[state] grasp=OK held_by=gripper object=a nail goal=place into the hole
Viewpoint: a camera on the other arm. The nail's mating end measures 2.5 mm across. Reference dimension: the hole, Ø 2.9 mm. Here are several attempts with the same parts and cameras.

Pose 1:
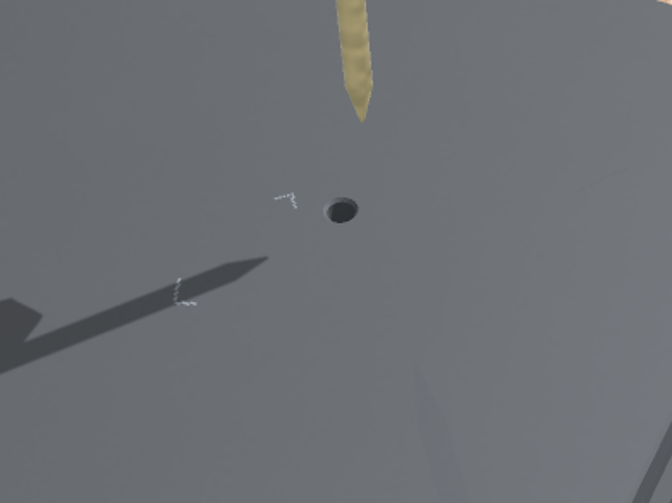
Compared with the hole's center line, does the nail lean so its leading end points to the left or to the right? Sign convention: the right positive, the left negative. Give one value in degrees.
-2.4
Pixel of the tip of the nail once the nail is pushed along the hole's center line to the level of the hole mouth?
[375, 209]
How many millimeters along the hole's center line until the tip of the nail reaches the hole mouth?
11.1 mm

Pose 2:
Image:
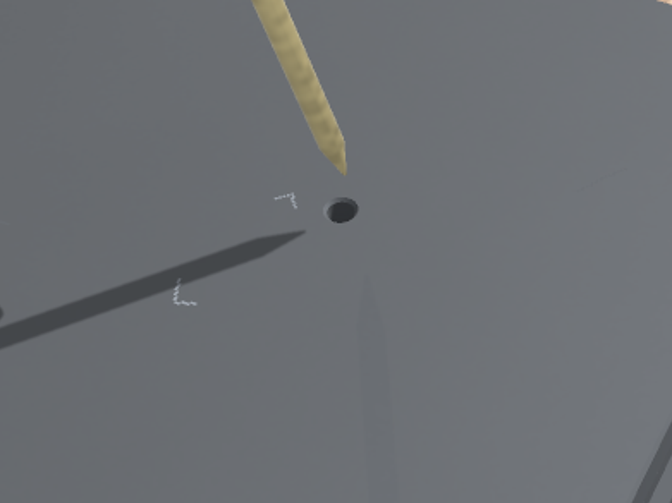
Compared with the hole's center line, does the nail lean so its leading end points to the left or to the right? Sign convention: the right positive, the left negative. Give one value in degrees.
12.0
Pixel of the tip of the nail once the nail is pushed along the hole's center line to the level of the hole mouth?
[351, 211]
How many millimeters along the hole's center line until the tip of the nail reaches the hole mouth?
4.8 mm

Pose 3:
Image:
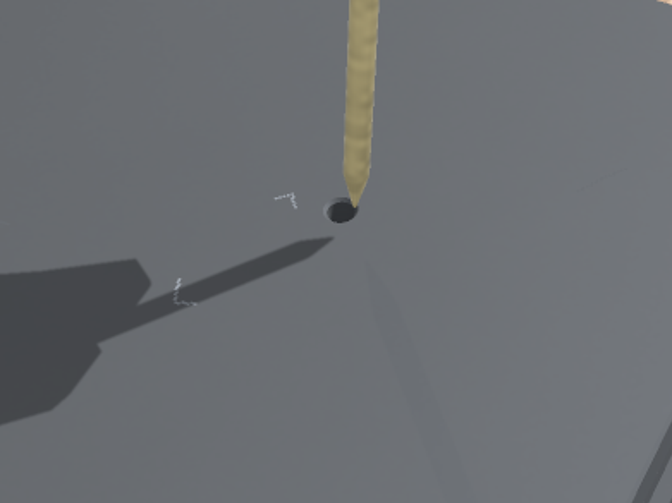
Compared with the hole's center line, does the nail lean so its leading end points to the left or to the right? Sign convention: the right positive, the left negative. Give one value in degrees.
-10.0
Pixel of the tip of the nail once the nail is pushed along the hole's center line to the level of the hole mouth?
[358, 226]
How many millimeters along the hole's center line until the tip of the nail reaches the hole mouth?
2.7 mm
